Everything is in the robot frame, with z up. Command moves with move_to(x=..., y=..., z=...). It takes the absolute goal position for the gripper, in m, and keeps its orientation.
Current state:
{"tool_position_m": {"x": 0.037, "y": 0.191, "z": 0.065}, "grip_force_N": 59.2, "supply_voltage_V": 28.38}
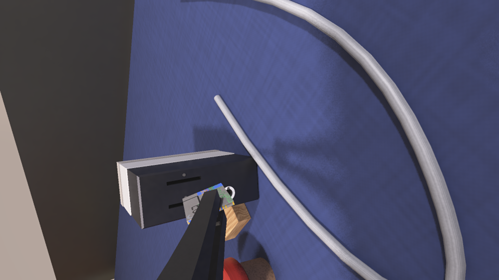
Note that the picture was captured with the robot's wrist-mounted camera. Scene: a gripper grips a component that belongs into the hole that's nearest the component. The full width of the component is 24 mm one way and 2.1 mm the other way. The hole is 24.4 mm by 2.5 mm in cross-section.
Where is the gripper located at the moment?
{"x": 0.037, "y": 0.191, "z": 0.065}
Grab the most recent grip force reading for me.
59.2 N
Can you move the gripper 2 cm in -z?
move_to(x=0.037, y=0.191, z=0.045)
